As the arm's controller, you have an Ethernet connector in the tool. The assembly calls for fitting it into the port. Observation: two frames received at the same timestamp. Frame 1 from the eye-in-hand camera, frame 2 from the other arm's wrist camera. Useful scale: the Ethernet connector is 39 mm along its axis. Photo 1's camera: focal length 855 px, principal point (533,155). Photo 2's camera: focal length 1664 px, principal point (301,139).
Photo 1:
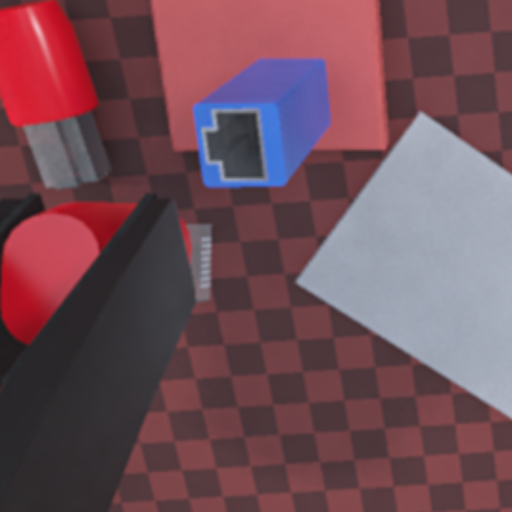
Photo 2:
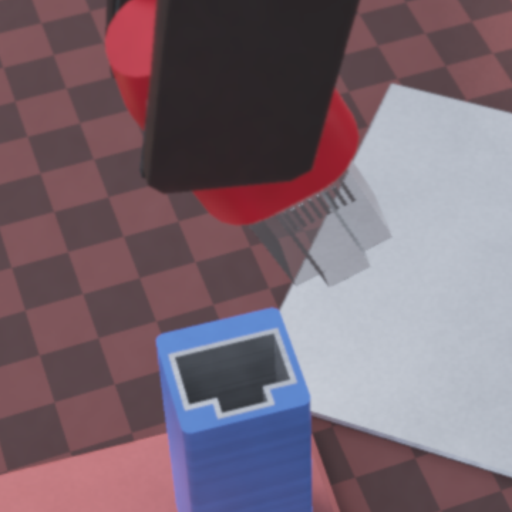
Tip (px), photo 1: (189,261)
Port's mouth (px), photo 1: (240,145)
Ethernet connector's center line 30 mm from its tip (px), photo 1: (90,275)
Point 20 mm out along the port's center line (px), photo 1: (197,187)
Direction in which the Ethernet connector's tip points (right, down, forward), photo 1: [0.00, 0.07, 1.00]
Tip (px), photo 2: (336,240)
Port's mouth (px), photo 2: (232,368)
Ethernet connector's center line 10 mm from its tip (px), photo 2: (299,189)
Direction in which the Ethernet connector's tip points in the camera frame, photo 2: [0.39, 0.57, 0.73]
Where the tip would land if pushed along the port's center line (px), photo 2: (335,360)
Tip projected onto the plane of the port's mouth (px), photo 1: (235,208)
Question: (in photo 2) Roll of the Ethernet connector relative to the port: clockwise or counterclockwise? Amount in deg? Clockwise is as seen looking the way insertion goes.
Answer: Clockwise, 1°
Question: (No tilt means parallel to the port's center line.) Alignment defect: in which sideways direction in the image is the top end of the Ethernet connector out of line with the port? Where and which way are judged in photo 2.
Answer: Left
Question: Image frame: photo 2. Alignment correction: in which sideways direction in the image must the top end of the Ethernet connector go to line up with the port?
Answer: Right
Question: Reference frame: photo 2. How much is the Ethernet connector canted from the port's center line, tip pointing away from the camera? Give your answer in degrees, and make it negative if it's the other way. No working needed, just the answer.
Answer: 6
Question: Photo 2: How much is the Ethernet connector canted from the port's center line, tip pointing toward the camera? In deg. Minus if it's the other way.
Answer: -6
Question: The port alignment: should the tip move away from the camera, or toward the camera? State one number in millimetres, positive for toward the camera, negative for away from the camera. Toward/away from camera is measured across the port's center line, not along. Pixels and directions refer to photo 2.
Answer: 1
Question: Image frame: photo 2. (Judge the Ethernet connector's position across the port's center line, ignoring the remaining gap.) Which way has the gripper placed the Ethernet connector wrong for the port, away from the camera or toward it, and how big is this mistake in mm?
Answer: Away from the camera, 1 mm.
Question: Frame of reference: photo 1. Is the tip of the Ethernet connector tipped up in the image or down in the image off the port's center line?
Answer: Down
